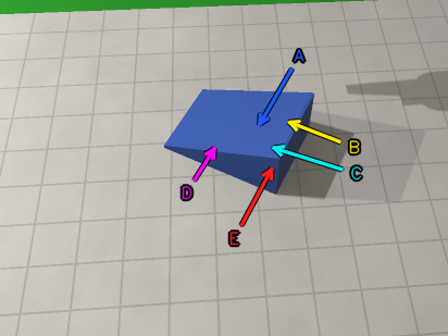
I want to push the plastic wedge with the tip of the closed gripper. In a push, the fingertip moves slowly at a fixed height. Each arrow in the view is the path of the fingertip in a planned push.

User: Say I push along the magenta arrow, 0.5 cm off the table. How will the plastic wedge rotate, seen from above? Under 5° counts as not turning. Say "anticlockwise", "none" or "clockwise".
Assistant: clockwise
